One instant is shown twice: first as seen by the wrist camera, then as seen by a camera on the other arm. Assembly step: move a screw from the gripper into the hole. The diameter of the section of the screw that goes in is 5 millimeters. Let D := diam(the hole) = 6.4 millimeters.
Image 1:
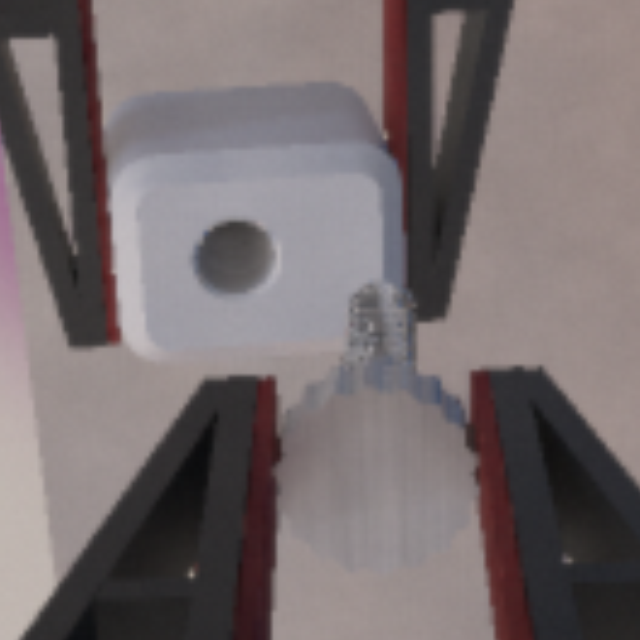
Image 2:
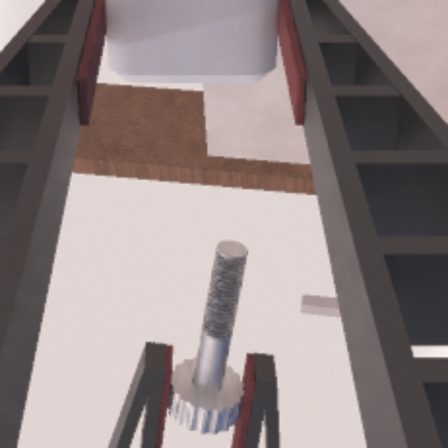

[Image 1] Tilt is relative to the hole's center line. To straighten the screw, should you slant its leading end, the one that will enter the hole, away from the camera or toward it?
toward

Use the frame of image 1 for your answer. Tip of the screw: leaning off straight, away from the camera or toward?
Away

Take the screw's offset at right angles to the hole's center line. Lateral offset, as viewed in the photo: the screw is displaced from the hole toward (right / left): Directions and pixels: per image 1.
Right

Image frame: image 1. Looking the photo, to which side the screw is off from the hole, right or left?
Right

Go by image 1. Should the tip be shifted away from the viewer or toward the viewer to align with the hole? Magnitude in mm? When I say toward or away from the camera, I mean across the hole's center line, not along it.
away, 3.2 mm

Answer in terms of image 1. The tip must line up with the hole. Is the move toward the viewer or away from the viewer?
away

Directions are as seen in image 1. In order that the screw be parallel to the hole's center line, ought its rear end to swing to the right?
yes

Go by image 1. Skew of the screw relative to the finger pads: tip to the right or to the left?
right
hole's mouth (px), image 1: [237, 259]
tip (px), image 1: [382, 312]
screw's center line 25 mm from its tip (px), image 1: [377, 455]
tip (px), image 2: [232, 248]
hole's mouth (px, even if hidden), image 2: [177, 64]
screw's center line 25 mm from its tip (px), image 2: [206, 385]
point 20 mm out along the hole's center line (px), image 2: [178, 185]
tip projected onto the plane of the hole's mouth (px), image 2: [235, 78]
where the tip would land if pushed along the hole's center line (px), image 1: [334, 190]

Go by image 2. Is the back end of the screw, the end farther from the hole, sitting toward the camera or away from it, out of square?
Toward the camera

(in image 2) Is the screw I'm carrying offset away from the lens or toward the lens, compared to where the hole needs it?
It's offset toward the lens.

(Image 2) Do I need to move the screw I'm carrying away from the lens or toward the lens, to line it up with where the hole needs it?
I need to move it away from the lens.

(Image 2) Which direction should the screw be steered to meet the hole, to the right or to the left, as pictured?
It should be steered to the left.

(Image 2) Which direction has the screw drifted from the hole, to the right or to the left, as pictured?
It has drifted to the right.
